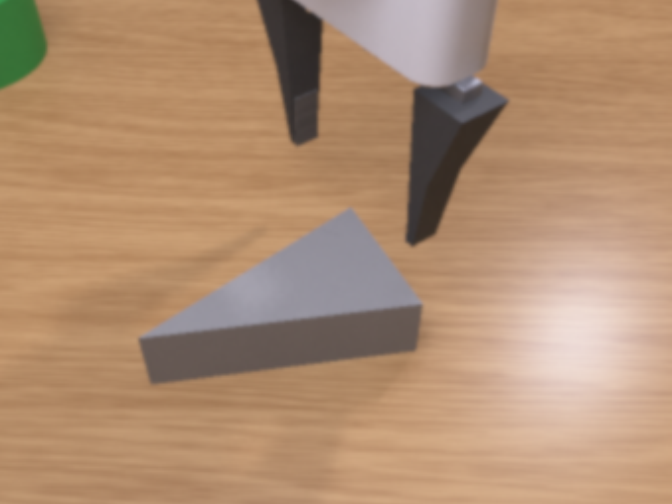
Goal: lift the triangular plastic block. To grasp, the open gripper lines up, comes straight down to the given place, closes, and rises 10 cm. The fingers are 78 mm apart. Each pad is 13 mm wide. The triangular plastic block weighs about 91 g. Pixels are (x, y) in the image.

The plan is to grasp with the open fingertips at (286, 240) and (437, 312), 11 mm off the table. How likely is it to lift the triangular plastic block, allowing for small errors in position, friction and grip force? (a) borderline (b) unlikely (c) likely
a
